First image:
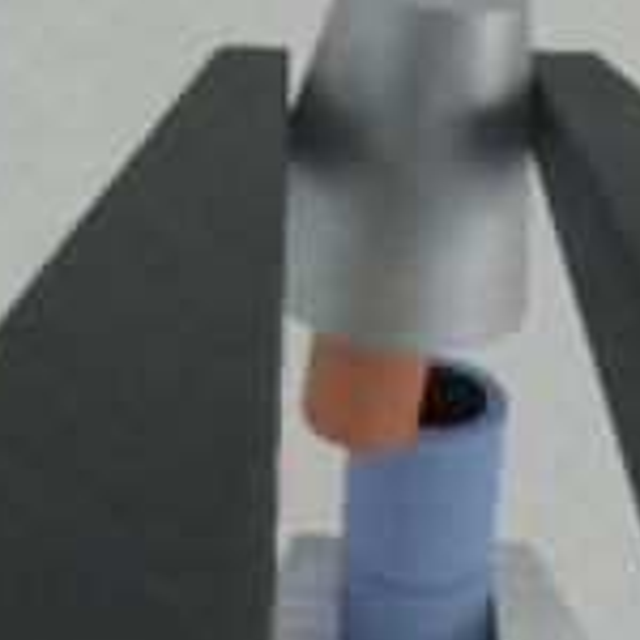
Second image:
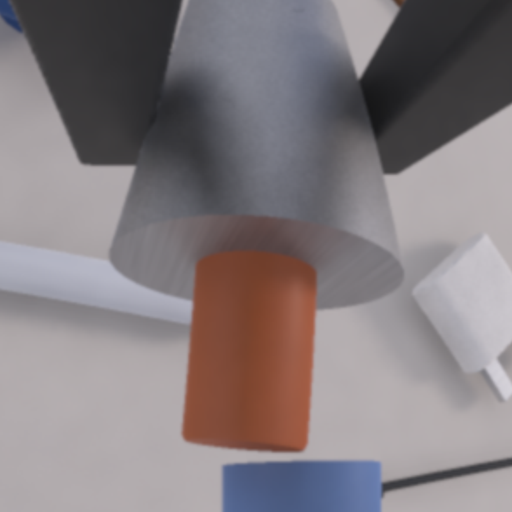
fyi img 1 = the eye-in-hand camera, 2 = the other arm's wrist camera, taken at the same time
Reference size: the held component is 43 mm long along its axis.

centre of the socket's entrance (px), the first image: [428, 394]
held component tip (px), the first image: [356, 418]
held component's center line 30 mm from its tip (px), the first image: [411, 125]
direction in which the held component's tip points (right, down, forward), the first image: [-0.14, 0.93, 0.35]
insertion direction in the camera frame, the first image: [-0.04, 0.94, 0.34]
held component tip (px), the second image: [243, 445]
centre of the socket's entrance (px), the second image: [301, 464]
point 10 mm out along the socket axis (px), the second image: [298, 361]
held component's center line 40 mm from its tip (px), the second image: [262, 44]
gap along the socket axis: 1.3 mm
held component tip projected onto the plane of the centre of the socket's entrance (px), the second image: [244, 461]
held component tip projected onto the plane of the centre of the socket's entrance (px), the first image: [355, 430]
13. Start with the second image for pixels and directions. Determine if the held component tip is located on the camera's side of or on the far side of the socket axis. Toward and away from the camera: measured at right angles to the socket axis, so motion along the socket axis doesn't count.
camera's side
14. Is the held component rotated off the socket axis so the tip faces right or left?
left
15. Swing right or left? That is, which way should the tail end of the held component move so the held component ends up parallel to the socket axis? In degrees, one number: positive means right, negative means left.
-6
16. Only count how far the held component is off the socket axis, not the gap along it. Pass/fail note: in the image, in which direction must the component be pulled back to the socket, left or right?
Right
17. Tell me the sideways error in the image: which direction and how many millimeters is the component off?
Left, 5.2 mm
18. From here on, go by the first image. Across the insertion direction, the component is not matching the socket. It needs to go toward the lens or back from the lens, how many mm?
Back from the lens, 7.3 mm.
